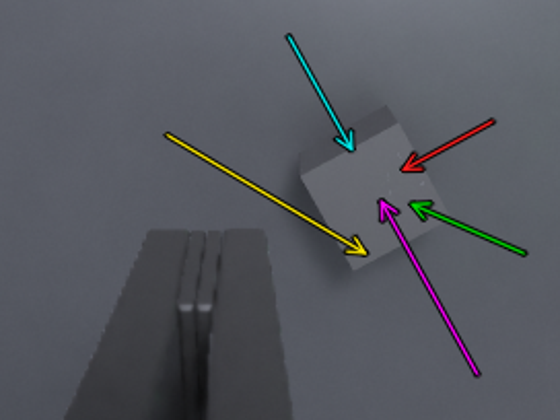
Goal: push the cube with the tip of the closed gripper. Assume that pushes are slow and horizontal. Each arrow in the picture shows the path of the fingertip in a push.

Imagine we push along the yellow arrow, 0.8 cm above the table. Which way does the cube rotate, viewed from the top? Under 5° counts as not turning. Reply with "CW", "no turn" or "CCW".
CCW
